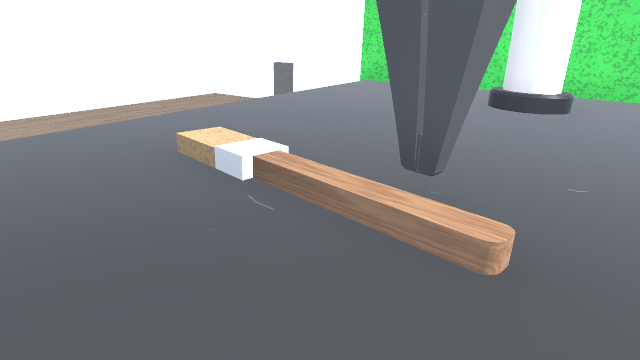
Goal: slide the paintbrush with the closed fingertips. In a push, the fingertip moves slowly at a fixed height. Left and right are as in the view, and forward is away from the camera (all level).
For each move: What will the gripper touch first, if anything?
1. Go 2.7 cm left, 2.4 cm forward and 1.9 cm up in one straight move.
Nothing
